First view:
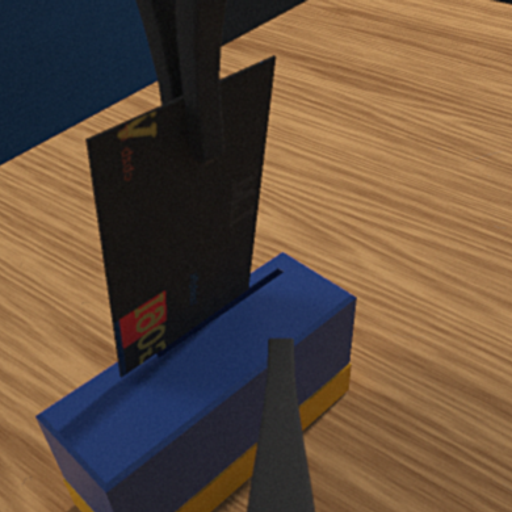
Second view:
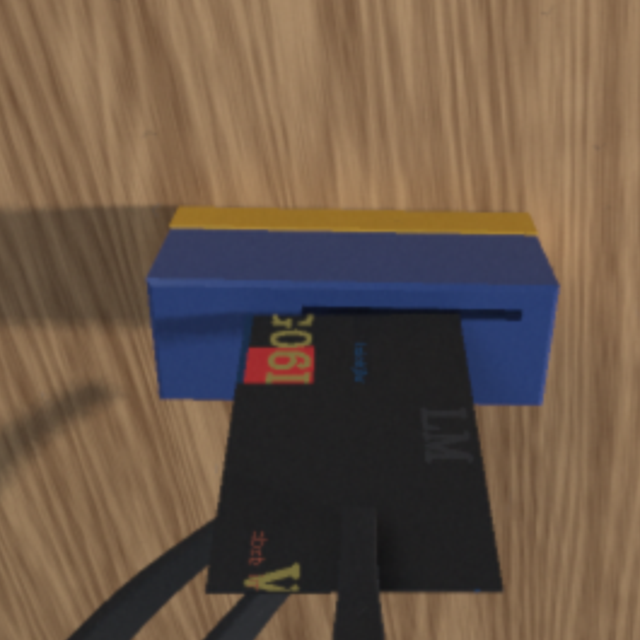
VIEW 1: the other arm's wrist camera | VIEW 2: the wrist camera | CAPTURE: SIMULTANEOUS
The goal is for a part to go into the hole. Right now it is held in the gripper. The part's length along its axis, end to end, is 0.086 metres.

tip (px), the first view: (188, 330)
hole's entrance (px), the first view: (222, 309)
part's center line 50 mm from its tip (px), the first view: (189, 215)
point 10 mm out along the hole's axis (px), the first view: (220, 287)
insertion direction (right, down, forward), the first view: [0.01, 0.70, 0.71]
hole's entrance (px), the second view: (411, 313)
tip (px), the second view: (352, 315)
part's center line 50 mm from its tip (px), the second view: (353, 453)
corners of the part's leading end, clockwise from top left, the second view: (251, 314), (454, 313), (453, 316), (251, 317)
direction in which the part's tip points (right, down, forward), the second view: [-0.01, -0.65, 0.76]
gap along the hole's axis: 1 mm
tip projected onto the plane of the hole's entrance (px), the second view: (352, 313)
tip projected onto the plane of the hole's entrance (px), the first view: (189, 333)
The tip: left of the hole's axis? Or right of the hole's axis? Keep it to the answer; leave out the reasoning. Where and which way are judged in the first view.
left
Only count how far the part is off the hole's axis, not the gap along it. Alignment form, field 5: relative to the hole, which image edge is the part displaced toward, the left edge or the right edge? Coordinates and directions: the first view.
Left edge
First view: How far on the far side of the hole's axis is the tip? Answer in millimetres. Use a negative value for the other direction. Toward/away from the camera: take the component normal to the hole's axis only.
-9
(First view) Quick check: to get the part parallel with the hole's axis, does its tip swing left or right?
right
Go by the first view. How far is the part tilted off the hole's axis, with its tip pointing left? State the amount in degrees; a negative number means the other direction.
6
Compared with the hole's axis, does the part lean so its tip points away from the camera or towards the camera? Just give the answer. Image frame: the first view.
away
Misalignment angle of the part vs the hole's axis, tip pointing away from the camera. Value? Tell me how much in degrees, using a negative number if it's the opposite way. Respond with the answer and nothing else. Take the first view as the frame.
7
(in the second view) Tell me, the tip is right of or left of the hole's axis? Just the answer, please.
left
